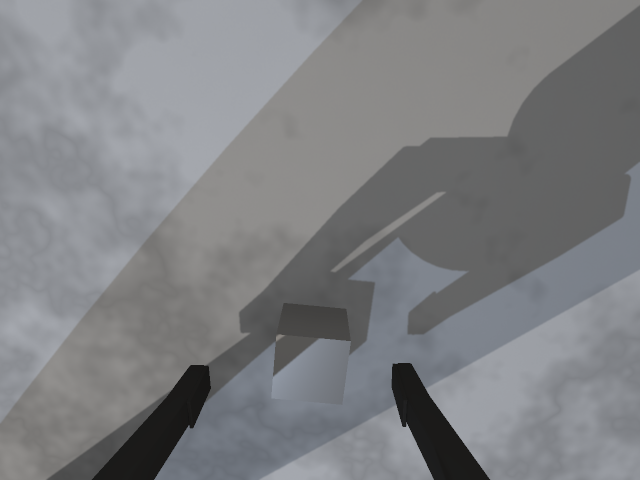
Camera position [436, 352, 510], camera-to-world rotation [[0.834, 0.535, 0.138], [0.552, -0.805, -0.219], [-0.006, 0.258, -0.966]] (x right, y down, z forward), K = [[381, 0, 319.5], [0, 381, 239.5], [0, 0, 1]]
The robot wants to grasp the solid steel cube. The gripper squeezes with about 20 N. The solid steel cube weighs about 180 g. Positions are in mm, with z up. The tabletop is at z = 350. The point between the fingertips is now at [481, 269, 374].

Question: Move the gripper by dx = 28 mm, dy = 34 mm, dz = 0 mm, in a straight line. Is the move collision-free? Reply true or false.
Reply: false

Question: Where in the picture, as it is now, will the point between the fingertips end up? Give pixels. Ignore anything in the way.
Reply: [406, 347]

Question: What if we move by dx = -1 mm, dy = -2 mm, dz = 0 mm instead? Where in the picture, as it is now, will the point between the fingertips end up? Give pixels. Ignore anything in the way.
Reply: [295, 378]

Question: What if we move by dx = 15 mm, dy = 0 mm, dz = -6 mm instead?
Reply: [330, 384]
